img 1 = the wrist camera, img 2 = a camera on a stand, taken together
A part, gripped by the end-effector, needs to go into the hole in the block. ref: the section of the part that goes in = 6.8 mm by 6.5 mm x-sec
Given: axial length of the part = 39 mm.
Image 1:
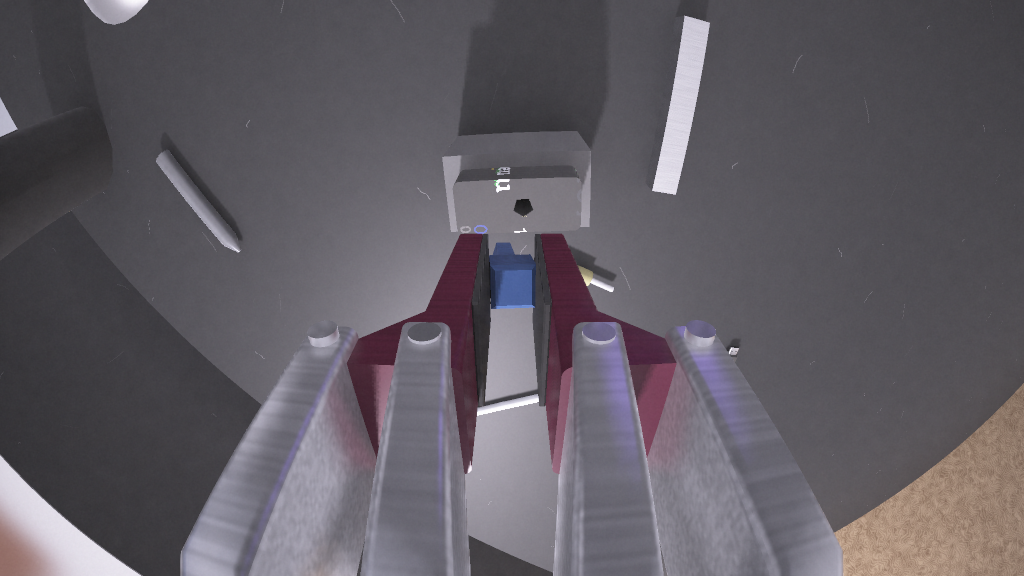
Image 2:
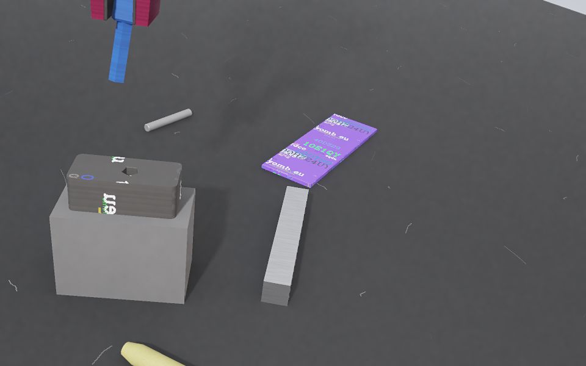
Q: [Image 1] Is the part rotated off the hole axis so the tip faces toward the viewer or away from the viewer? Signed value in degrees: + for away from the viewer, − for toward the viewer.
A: 15.1
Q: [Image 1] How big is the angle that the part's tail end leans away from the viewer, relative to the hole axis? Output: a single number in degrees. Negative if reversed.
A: -15.1
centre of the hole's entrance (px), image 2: (130, 170)
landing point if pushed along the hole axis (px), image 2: (118, 167)
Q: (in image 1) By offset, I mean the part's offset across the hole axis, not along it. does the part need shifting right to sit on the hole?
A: yes
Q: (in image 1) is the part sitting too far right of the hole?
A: no
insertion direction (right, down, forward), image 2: [-0.12, 0.85, 0.52]
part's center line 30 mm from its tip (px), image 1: (510, 277)
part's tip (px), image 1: (503, 251)
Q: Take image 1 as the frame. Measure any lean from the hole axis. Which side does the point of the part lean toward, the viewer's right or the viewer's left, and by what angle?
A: The viewer's left, 5.2°
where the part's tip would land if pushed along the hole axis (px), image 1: (507, 201)
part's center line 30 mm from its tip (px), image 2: (126, 14)
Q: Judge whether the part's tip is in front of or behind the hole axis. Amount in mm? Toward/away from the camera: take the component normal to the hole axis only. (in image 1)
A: in front, 2.1 mm
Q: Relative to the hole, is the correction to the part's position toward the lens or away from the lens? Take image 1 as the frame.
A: Away from the lens
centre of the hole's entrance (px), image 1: (523, 207)
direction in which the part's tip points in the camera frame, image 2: [-0.22, 0.94, 0.28]
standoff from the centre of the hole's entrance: 45.5 mm
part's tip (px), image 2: (116, 80)
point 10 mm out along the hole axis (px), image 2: (130, 153)
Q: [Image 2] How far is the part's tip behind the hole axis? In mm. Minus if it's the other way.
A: 3.8
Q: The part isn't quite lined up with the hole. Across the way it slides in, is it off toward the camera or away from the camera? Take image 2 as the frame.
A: away
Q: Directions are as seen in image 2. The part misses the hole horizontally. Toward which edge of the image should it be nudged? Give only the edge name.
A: right
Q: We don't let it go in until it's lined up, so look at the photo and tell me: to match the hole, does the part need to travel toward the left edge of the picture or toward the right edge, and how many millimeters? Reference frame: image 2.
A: Toward the right edge, 5.5 mm
